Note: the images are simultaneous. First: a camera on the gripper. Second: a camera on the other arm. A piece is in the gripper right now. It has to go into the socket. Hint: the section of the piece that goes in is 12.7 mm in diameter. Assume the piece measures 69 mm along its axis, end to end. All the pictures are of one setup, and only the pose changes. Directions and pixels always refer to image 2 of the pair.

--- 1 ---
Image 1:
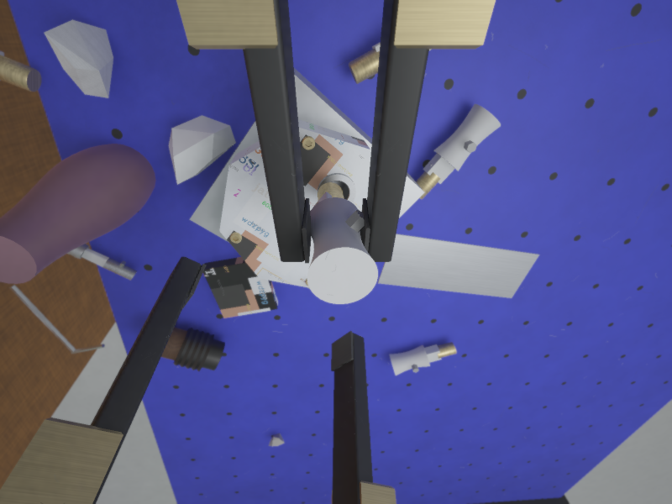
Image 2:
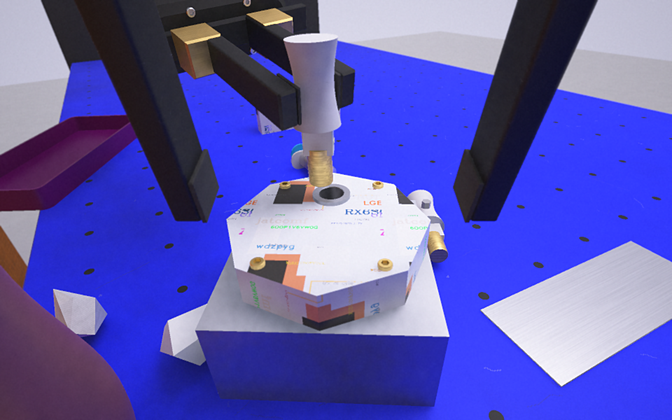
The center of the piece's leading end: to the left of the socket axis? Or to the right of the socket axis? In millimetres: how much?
5.0 mm left

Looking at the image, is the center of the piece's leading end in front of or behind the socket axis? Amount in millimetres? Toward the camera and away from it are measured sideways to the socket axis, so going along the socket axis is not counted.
0.2 mm in front

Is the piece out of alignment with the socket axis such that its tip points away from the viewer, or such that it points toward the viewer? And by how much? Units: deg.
1 deg away

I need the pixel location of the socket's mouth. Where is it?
[331, 192]

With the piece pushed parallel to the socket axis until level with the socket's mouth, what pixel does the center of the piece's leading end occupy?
[322, 193]

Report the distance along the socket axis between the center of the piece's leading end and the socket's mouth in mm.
7.4 mm

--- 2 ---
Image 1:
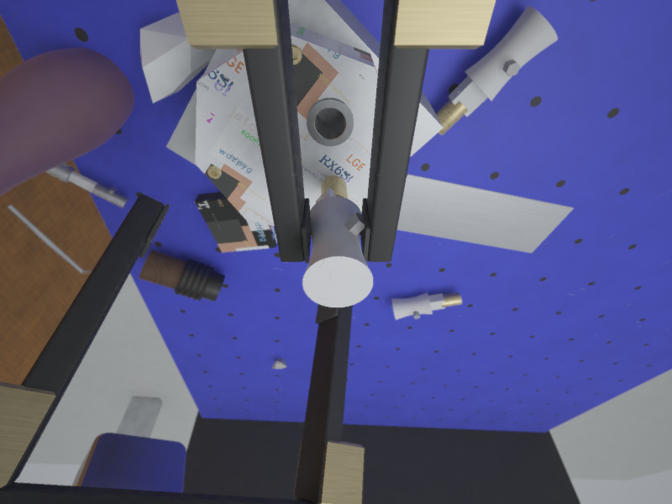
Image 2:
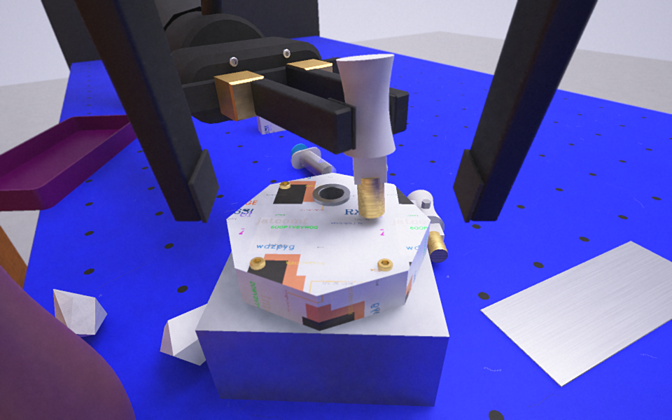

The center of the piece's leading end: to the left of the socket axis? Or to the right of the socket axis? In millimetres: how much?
20.5 mm right

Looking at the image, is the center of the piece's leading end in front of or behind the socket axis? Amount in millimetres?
22.8 mm in front

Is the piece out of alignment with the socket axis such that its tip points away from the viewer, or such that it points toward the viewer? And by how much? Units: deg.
6 deg toward

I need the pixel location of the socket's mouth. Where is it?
[331, 192]

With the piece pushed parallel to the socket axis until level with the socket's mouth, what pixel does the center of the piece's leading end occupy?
[371, 215]

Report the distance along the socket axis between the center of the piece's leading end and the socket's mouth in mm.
2.0 mm
